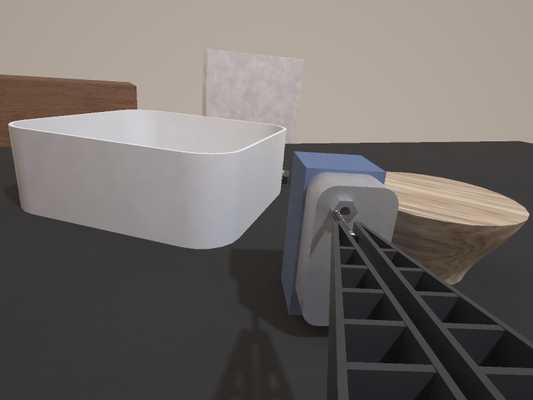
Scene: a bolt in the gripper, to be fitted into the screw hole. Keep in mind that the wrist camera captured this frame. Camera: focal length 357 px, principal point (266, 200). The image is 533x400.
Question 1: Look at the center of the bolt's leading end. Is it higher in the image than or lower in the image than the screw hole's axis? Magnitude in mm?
lower, 0.3 mm

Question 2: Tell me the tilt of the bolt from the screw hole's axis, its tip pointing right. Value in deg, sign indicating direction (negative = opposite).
3

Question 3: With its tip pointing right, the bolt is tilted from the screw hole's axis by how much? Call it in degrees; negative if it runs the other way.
3
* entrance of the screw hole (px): (345, 211)
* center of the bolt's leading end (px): (335, 213)
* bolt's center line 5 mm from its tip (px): (338, 218)
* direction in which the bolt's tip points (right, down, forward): [-0.04, -0.33, 0.94]
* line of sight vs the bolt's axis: 25°
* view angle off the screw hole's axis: 27°
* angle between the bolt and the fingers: 0°
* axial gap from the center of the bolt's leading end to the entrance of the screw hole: 0.8 mm
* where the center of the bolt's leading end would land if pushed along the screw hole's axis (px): (335, 212)
